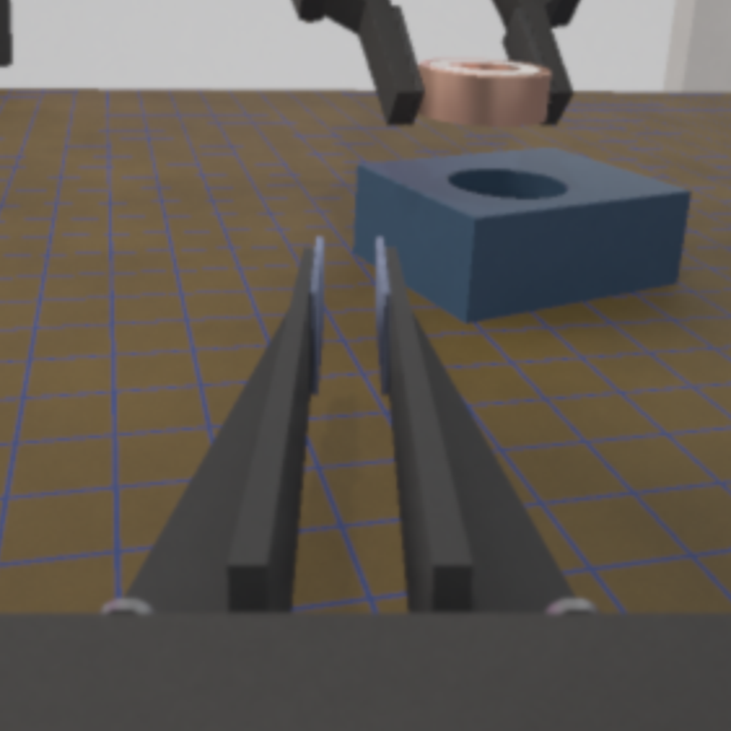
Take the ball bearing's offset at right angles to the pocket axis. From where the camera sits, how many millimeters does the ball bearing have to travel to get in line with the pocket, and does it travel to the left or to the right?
9.4 mm, to the right

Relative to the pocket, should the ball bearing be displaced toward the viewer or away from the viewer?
Away from the viewer

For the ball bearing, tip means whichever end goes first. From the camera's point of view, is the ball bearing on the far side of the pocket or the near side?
The near side

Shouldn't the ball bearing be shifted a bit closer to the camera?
No
